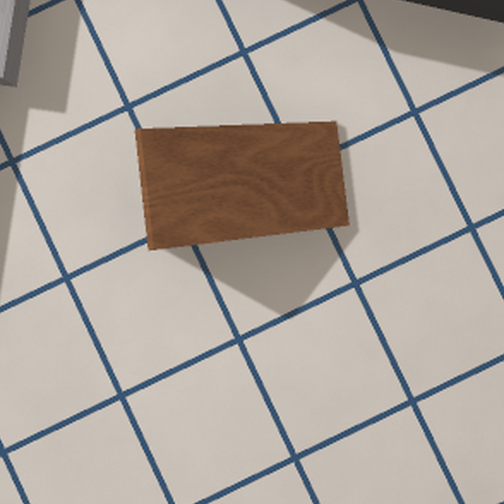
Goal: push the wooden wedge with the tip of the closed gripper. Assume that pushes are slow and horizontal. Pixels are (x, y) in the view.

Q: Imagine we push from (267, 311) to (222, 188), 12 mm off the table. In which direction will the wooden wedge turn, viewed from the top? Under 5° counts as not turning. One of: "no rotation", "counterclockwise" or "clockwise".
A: no rotation
